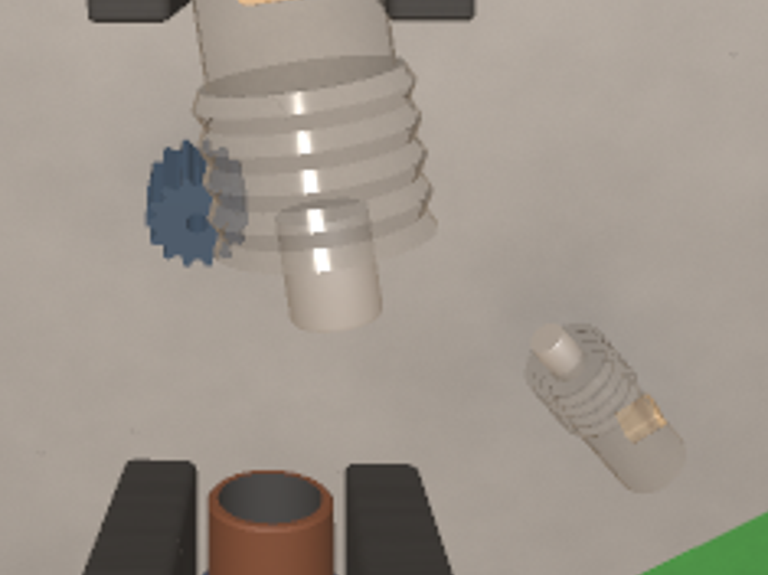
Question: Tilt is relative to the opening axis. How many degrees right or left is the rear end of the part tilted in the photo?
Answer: 8° left.
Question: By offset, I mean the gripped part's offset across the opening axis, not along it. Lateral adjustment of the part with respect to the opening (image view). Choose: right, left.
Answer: Left
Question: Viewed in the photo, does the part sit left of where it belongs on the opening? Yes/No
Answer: No
